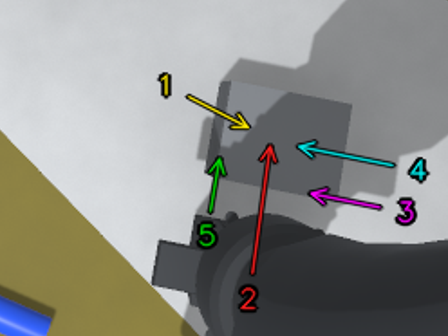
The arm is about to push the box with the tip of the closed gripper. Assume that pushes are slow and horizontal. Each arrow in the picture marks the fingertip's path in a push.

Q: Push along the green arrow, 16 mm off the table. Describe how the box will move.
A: It slides, and turns clockwise by about 20° (seen from above).
